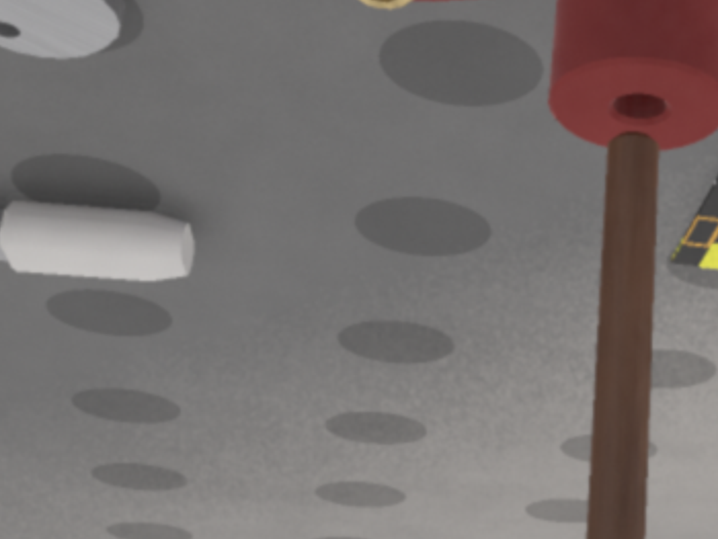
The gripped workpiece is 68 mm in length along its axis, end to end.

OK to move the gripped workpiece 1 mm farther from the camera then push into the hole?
No. Tilt the gripped workpiece's tail end 4 deg closer to the camera, pivoting on its leading end. Then make that move, and push it straight in.
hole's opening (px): (639, 109)
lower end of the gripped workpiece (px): (633, 138)
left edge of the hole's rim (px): (612, 108)
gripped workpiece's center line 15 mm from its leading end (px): (625, 321)
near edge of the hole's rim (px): (640, 96)
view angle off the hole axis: 60 deg
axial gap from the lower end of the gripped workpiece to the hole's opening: 3 mm
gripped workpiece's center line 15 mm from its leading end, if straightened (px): (625, 316)
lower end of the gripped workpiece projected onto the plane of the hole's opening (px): (635, 101)
